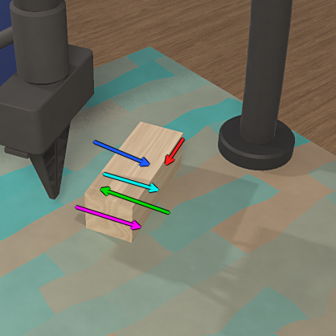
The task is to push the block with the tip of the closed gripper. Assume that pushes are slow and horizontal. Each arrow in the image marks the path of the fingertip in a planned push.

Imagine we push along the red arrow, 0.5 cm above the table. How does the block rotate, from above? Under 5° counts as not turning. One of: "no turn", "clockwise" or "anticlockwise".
no turn
